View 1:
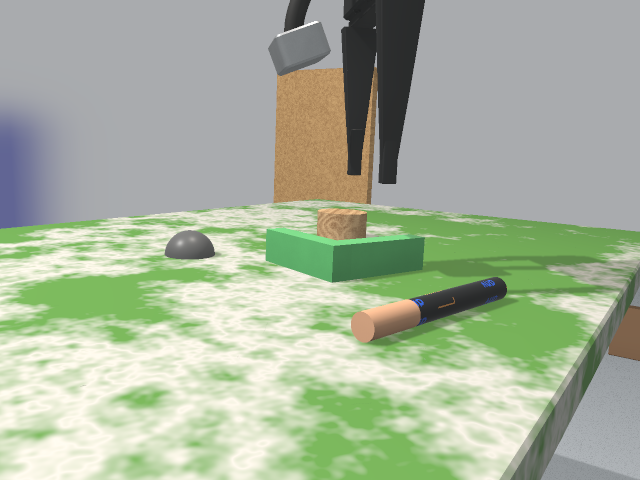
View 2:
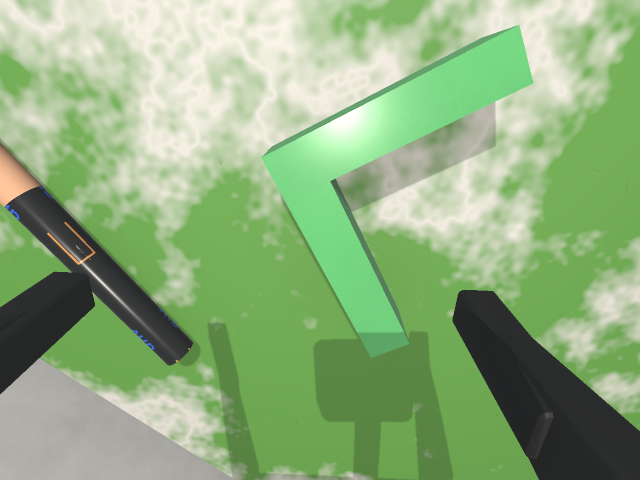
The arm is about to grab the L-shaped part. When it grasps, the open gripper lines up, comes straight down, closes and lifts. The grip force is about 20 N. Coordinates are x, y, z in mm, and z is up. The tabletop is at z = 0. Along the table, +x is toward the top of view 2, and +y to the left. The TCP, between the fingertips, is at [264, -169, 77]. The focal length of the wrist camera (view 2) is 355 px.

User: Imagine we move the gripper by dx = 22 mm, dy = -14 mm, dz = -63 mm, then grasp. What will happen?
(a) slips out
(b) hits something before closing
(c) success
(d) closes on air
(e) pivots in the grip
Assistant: c

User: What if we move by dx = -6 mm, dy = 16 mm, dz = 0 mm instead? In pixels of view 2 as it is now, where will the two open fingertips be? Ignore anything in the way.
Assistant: [37, 311] and [388, 326]

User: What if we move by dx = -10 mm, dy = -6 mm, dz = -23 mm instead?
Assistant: [162, 281] and [446, 294]

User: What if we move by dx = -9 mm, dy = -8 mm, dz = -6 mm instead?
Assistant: [143, 308] and [471, 322]

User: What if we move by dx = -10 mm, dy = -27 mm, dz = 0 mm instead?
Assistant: [203, 323] and [550, 338]

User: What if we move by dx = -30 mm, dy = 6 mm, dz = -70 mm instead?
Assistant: [187, 269] and [383, 277]

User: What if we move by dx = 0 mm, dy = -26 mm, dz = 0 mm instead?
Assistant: [193, 291] and [555, 307]

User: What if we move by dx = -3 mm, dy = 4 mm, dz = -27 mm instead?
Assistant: [133, 255] and [413, 267]
